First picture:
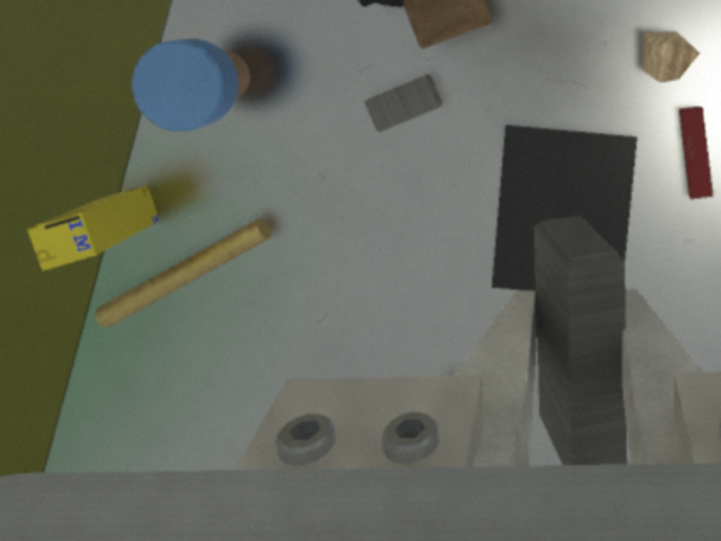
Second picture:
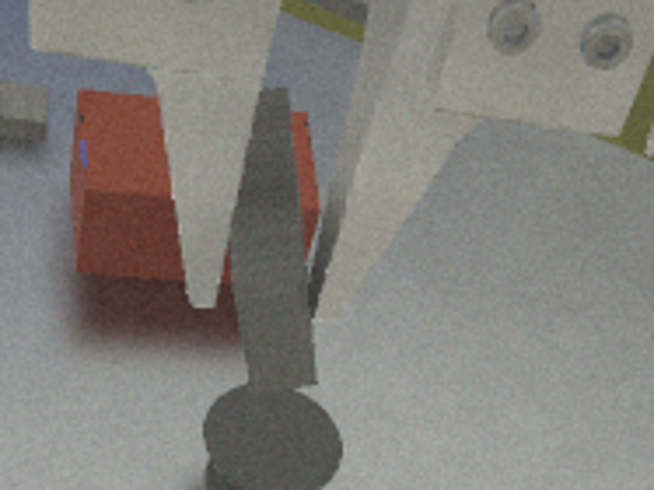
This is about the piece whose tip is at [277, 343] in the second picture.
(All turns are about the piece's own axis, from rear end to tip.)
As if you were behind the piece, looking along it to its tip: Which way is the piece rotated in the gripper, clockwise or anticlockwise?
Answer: clockwise

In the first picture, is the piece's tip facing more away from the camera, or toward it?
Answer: toward

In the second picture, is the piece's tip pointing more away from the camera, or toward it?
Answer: toward
